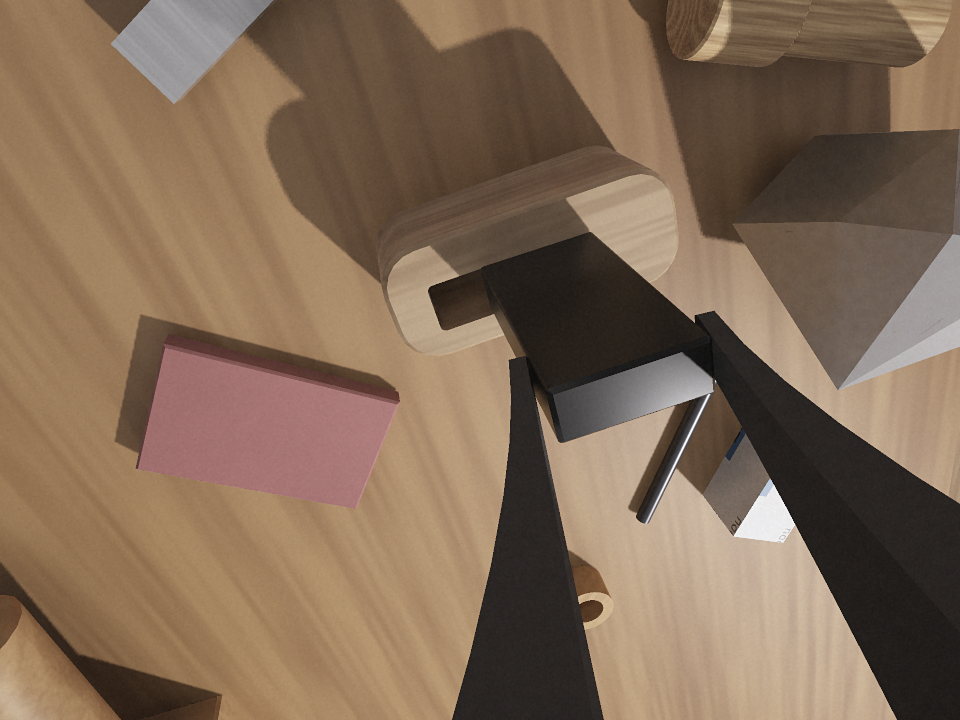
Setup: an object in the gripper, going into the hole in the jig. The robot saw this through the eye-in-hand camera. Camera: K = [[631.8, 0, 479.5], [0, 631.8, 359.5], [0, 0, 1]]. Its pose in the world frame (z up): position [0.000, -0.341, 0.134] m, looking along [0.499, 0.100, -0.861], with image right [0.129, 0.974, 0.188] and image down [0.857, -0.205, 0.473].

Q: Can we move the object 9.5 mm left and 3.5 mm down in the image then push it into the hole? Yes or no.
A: Yes. It's already straight, so go ahead.

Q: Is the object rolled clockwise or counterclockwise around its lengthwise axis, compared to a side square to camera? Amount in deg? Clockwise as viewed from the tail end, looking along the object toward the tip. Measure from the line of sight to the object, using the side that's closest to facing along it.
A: Clockwise, 22°

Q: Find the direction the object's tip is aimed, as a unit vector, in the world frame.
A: [0.00, 0.00, -1.00]

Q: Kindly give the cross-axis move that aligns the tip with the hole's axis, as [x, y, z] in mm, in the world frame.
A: [2.3, -9.9, 0.0]
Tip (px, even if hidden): [540, 270]
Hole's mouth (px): [491, 290]
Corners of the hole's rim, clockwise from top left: [426, 287], [542, 247], [553, 293], [442, 332]
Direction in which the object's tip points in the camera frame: [-0.19, -0.47, 0.86]

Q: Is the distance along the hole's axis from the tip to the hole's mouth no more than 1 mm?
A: Yes
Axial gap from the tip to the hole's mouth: 0.1 mm
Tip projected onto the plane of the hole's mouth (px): [540, 269]
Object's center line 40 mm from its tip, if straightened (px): [619, 372]
